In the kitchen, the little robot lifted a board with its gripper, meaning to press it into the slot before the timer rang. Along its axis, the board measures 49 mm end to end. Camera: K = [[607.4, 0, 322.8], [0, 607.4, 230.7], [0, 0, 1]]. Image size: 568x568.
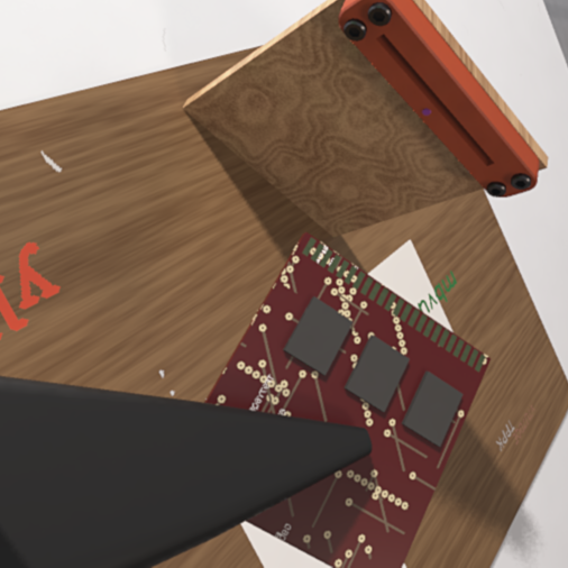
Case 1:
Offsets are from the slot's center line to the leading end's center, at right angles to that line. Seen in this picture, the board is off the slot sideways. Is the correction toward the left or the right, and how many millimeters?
Toward the left, 2.0 mm

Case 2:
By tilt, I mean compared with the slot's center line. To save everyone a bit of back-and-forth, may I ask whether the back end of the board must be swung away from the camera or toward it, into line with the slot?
Toward

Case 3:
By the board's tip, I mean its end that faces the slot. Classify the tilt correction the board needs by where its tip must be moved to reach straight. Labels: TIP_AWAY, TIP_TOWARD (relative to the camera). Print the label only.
TIP_AWAY

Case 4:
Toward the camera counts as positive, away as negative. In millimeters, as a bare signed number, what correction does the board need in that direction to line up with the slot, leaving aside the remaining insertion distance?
-1.0

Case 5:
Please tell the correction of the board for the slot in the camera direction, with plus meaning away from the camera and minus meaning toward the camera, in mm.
+1.0 mm

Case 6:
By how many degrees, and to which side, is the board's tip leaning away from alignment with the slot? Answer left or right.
12 degrees, right

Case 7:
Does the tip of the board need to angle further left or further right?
Further left
